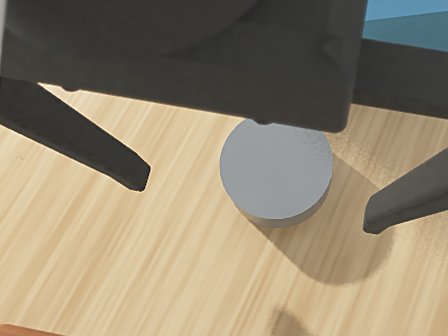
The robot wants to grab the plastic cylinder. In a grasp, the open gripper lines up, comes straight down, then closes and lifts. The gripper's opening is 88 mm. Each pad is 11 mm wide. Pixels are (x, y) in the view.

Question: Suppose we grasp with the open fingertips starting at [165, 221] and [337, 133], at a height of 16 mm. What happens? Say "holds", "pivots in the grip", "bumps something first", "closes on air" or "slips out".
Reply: holds
